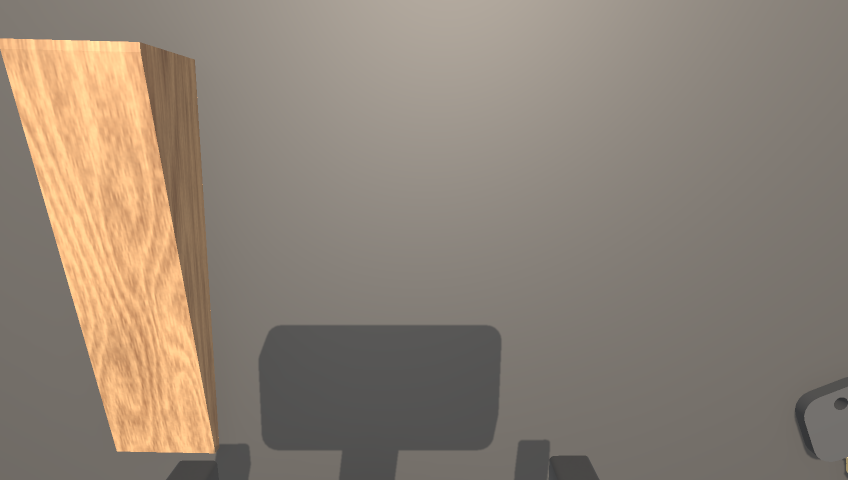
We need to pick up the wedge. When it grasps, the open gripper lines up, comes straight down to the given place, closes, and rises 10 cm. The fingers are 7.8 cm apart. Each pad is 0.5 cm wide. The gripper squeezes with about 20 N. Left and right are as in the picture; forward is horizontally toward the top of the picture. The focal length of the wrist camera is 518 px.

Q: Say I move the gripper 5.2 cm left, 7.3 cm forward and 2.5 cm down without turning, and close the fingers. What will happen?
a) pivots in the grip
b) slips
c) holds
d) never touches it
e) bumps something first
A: c
